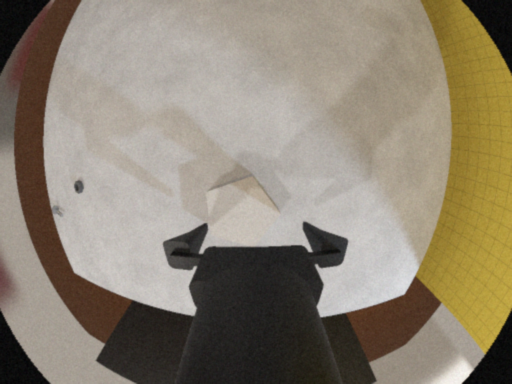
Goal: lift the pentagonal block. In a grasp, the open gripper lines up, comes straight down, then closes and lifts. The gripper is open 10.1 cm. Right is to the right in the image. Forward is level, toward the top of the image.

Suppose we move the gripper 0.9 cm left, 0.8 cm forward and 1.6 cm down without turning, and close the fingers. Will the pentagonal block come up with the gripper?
Yes.

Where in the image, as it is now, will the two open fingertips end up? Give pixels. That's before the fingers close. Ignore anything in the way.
[203, 214] and [292, 213]

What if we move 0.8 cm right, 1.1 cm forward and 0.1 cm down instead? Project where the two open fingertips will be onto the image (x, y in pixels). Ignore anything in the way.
[214, 216] and [310, 215]

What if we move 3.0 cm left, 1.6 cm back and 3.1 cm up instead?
[174, 253] and [277, 255]

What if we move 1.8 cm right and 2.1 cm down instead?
[227, 219] and [312, 217]

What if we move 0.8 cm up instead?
[206, 230] and [304, 228]

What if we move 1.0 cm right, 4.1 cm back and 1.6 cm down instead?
[222, 250] and [303, 248]
